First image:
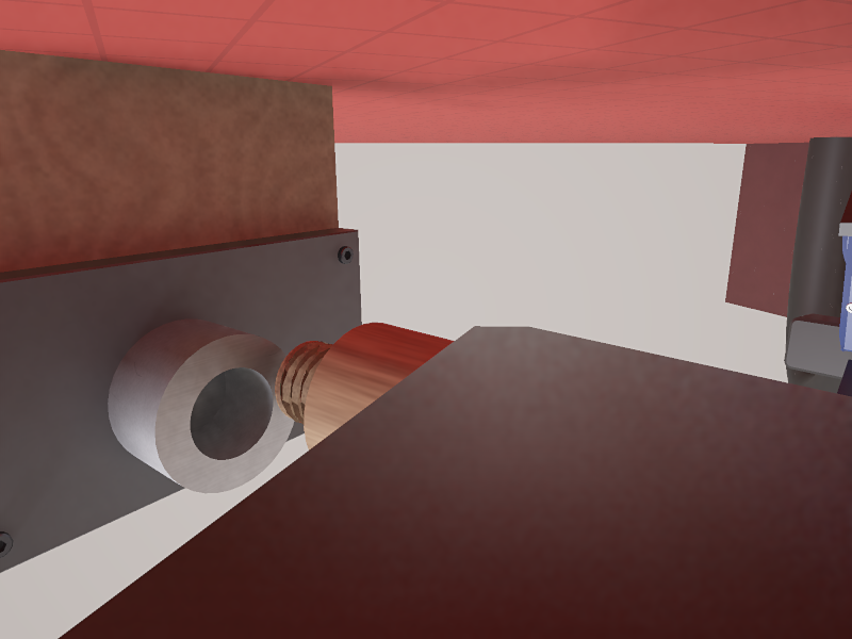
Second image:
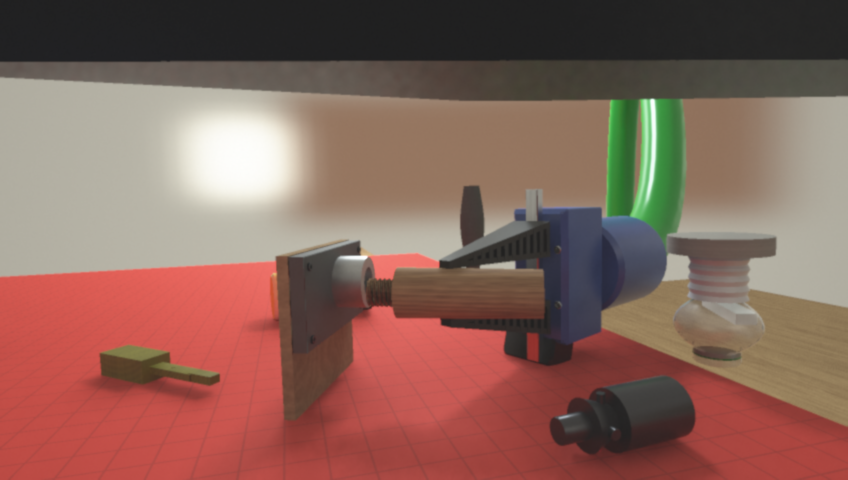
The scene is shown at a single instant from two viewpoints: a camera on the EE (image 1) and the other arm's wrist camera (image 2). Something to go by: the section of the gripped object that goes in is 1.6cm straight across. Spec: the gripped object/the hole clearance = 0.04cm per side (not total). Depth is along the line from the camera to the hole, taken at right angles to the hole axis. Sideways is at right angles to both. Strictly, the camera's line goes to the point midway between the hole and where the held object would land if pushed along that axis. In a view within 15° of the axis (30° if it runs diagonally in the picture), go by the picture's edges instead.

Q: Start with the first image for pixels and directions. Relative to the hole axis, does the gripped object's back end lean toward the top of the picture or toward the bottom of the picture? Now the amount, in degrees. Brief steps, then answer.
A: Tip at [306, 379]
10 mm back along its center line: [343, 392]
If it were straight, that would be at [343, 392]
The difference has a component of 0.0 px toward the top of the picture
At about 5.65 px/mm, that's 0.0 / 5.65 = 0.0 mm
Its back end leans asin(0.0 / 10) = 0° that way
Answer: 0 deg

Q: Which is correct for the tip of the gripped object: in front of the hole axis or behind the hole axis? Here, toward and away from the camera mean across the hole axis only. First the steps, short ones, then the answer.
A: The first image: tip at [306, 379], hole at [234, 413]
The second image: tip at [369, 292], hole at [368, 281]
Let g be the gap along the axis, d the offset away from the first image's camera, and s the offset downward in the first image
s ≈ -10.4 mm
In the first image it looks 9.0 mm out along the axis: 0.62 g + 0.78 d + 0.06 s = 9.0
In the second image it looks 0.7 mm out along the axis: 0.96 g - 0.26 d + 0.12 s = 0.7
Solving: g = 4.4 mm, d = 8.8 mm
Answer: Behind

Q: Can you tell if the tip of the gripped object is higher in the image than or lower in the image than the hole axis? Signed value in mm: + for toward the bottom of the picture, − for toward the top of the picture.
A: -10.4
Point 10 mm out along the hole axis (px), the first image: [268, 429]
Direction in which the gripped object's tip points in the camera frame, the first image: [-0.78, -0.16, 0.61]
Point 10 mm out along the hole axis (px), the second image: [385, 282]
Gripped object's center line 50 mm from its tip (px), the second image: [461, 293]
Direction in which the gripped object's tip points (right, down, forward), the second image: [-0.98, 0.01, 0.18]
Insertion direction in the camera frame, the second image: [-0.98, 0.01, 0.18]
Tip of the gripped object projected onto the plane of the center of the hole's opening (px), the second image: [361, 292]
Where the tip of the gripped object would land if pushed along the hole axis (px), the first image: [291, 374]
